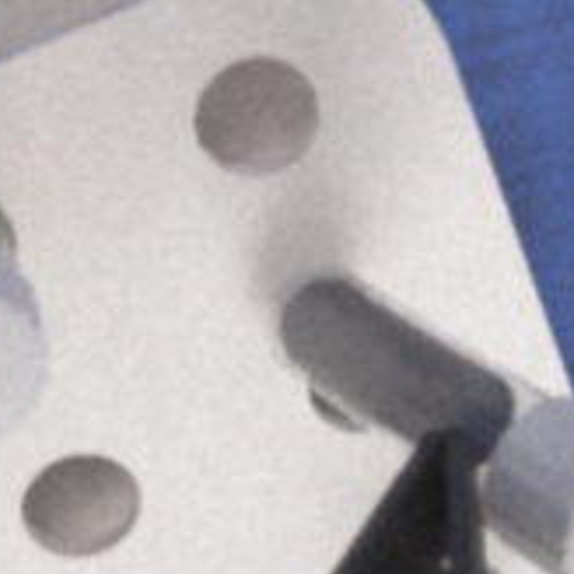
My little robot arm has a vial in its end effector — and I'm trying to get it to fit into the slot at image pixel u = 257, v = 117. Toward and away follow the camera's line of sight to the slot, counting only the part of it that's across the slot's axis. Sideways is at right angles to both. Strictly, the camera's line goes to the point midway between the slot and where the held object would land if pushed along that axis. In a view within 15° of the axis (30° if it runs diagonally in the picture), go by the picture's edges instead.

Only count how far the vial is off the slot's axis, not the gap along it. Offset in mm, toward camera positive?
-18.3 mm
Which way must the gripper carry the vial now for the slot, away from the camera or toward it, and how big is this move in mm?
Toward the camera, 18.3 mm.
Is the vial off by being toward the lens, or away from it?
Away from the lens, 18.3 mm.
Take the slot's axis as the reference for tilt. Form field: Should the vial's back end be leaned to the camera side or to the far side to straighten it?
The back end should be leaned 10° to the camera side.
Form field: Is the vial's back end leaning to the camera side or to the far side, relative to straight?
The back end leans 10° to the far side.
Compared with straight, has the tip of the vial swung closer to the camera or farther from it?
closer
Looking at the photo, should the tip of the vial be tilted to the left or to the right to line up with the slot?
To the right.
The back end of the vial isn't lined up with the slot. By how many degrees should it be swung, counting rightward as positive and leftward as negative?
-20°
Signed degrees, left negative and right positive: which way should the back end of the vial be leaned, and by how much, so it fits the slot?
-20°
